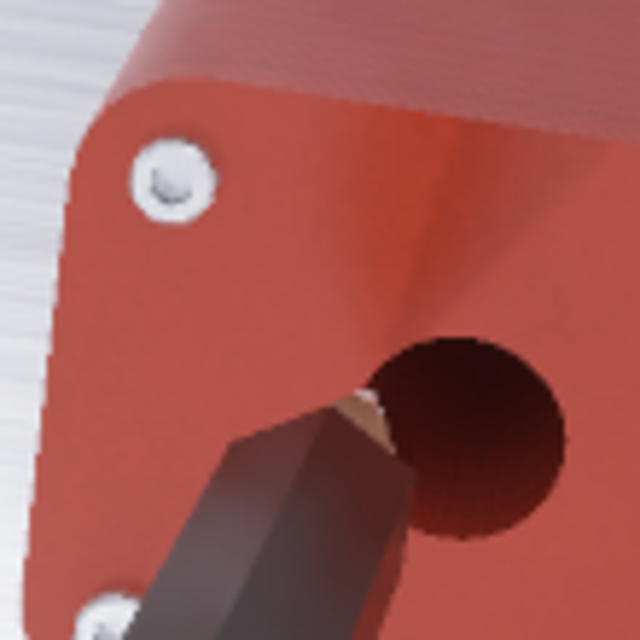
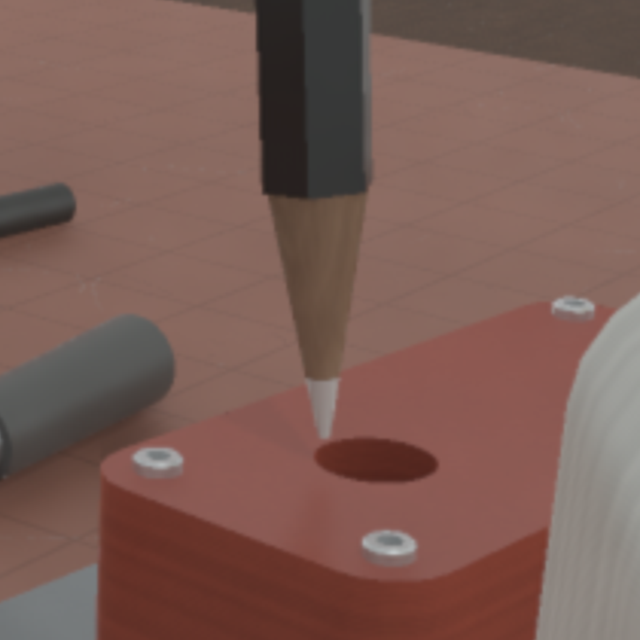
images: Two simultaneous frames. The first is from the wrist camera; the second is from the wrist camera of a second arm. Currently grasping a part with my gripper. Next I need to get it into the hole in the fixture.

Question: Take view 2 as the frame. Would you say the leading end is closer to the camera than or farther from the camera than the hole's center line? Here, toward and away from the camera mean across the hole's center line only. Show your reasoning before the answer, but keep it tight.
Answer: View 2: leading end at (324, 436), hole at (375, 460)
View 1: leading end at (366, 400), hole at (457, 439)
Let g be the gap along the axis, d the offset away from view 2's camera, and s the offset to the right in view 2
s ≈ -4.8 mm
In view 2 it looks 1.7 mm out along the axis: 0.93 g + 0.36 d = 1.7
In view 1 it looks -0.8 mm out along the axis: 0.35 g - 0.62 d + 0.7 s = -0.8
Solving: g = 2.8 mm, d = -2.5 mm
=> closer
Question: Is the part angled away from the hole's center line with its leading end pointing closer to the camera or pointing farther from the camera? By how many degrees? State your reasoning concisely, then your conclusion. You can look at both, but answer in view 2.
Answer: Leading end at (324, 436)
30 mm back along its center line: (315, 99)
If it were straight, that would be at (348, 103)
The difference has a component of 3.8 px farther from the camera
At about 2.61 px/mm, that's 3.8 / 2.61 = 1.5 mm
Its tail end leans asin(1.5 / 30) = 3° that way, so its leading end points closer to the camera
=> 3° closer
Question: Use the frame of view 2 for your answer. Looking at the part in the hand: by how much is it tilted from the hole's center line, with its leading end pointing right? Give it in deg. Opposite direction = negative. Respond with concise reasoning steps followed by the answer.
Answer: Leading end at (324, 436)
30 mm back along its center line: (315, 99)
If it were straight, that would be at (348, 103)
The difference has a component of 33.6 px left
At about 11.87 px/mm, that's 33.6 / 11.87 = 2.8 mm
Its tail end leans asin(2.8 / 30) = 5° that way, so its leading end points right
=> 5
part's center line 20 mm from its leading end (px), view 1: (322, 495)
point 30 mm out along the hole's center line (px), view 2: (402, 133)
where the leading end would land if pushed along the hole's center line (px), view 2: (322, 466)
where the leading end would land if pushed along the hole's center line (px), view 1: (372, 382)
